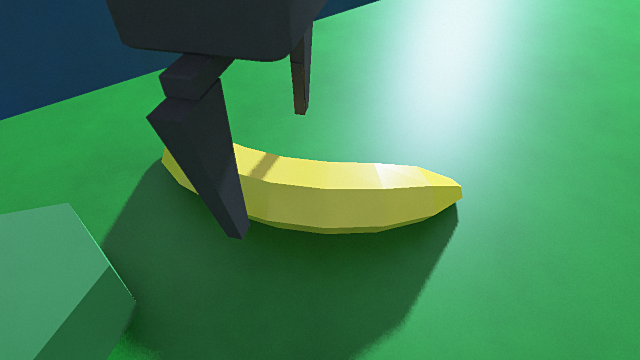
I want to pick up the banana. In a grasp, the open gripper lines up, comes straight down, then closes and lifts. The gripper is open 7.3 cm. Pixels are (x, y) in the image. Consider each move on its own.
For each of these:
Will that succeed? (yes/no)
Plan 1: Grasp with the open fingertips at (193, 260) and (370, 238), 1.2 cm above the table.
no
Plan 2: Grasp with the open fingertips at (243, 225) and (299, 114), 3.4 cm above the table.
no
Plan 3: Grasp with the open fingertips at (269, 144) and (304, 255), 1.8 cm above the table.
no
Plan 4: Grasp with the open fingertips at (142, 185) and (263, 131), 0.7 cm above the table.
yes
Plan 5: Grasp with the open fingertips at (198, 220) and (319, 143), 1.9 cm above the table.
no
